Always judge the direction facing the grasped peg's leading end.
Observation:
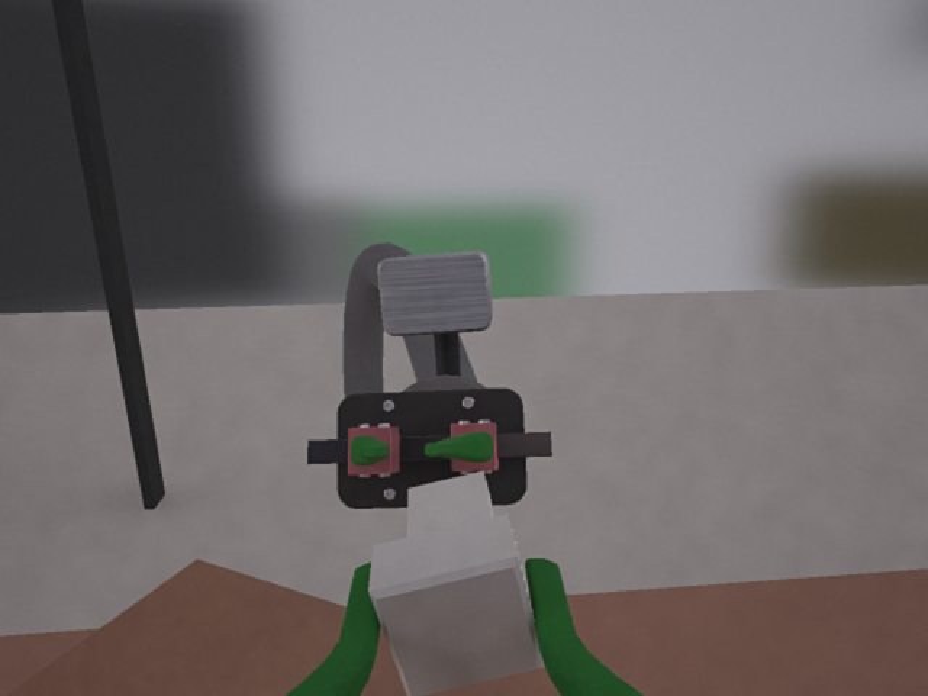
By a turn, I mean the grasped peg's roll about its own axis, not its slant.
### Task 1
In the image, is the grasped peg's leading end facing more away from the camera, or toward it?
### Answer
away

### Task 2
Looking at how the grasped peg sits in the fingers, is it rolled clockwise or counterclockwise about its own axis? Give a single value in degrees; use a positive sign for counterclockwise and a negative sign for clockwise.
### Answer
-13
